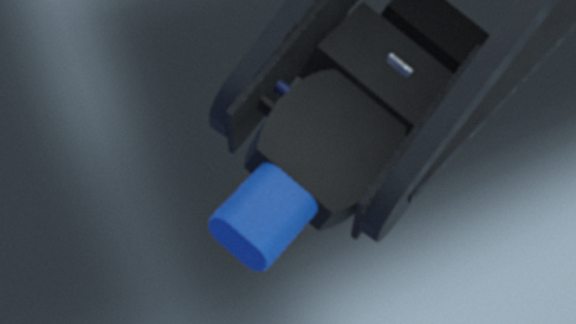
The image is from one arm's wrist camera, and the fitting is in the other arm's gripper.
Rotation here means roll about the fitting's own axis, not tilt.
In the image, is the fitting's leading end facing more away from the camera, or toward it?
toward
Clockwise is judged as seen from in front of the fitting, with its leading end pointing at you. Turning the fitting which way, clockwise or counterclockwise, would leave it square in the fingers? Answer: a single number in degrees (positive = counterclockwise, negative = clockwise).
10.1
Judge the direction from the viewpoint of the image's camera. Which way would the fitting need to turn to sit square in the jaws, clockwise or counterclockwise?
counterclockwise
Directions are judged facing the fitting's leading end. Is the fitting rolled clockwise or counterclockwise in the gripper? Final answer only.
clockwise
